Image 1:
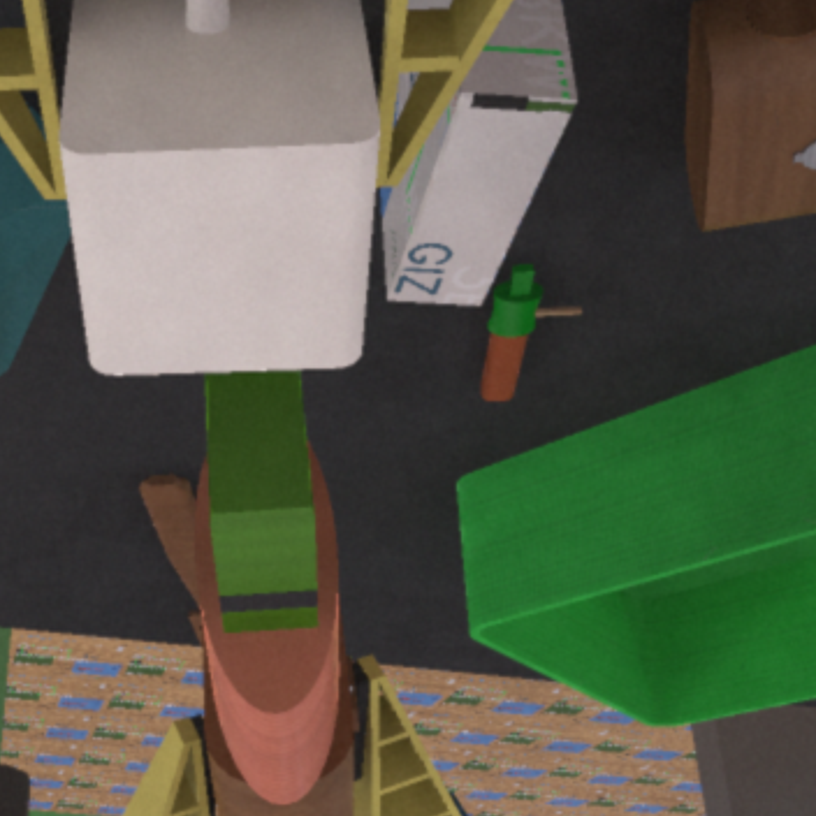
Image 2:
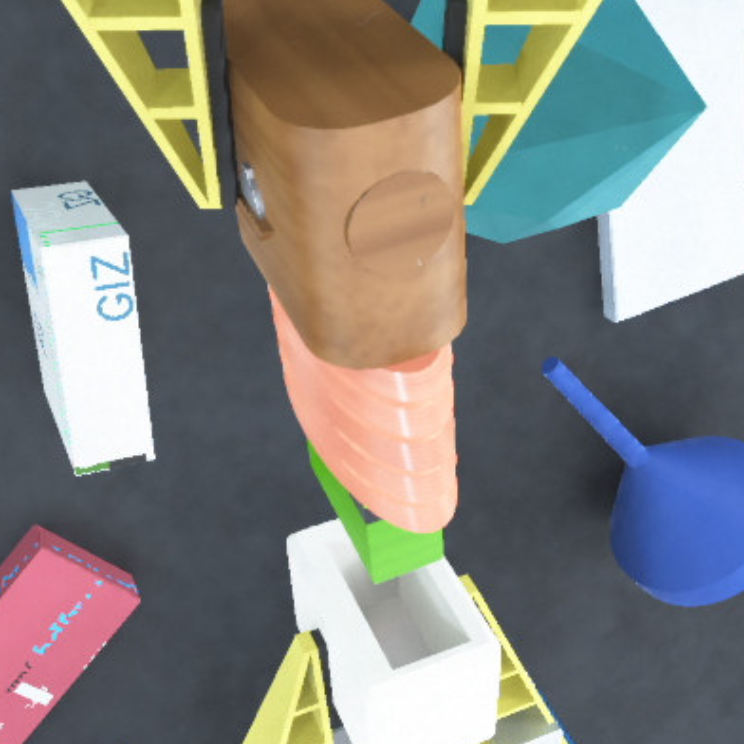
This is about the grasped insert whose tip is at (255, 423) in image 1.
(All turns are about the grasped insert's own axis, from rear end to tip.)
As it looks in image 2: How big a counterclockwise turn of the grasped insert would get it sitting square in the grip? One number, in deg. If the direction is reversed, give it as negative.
-21
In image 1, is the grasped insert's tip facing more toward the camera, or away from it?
Toward
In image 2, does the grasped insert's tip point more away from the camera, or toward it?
Away
